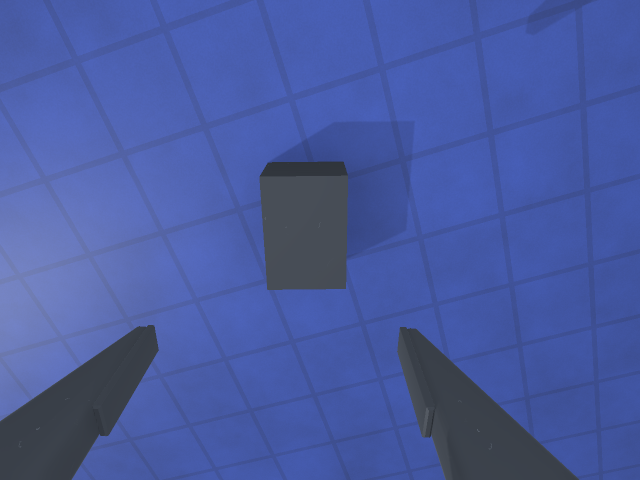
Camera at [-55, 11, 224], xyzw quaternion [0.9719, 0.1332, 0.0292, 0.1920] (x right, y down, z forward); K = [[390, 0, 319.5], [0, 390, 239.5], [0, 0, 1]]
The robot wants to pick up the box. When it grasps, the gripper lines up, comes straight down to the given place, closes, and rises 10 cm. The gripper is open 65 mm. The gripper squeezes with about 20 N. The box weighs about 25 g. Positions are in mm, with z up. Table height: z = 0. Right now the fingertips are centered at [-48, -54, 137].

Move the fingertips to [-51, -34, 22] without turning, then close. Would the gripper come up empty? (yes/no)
no
